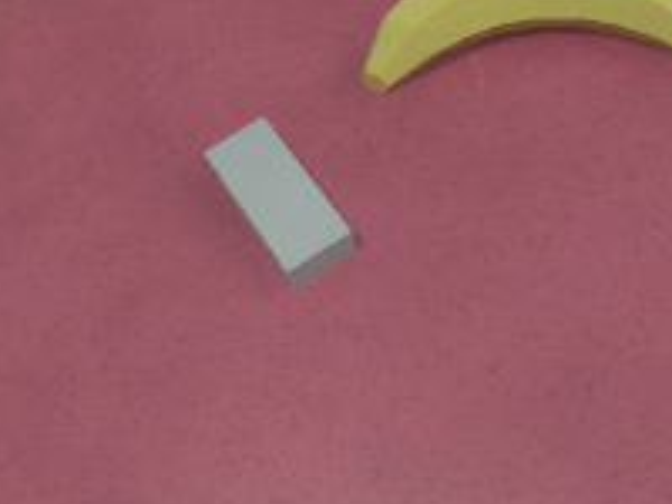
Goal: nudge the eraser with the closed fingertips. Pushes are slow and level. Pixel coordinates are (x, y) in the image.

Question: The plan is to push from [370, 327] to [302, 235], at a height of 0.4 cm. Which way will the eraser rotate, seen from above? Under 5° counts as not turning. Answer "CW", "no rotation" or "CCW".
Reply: no rotation
